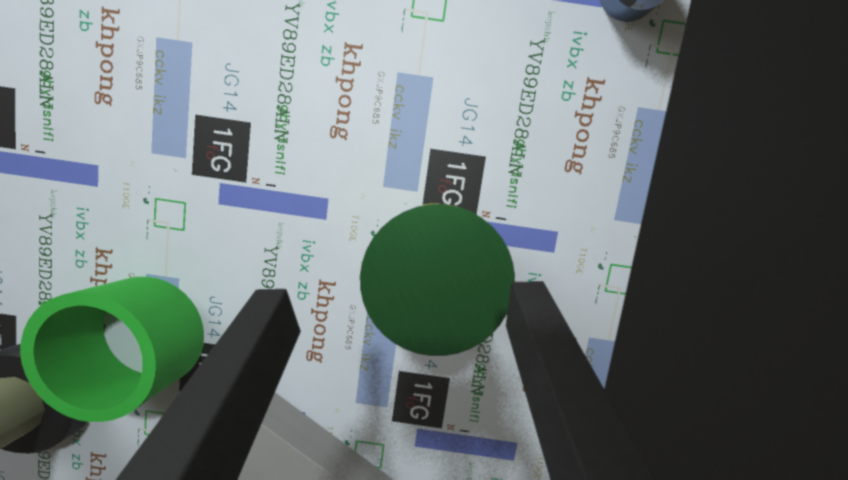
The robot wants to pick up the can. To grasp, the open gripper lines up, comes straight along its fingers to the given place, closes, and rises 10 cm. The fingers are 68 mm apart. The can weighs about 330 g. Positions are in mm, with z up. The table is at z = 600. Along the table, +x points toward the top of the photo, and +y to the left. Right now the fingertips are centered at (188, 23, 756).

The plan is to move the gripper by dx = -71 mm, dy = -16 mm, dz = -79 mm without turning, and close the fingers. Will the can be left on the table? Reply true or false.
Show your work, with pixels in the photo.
Open fingertips: (383, 383) and (498, 380)
Their height above the table: 77 mm
Way in: clear.
Between the pads: nothing. They close 33 mm to the side of it.
Answer: true
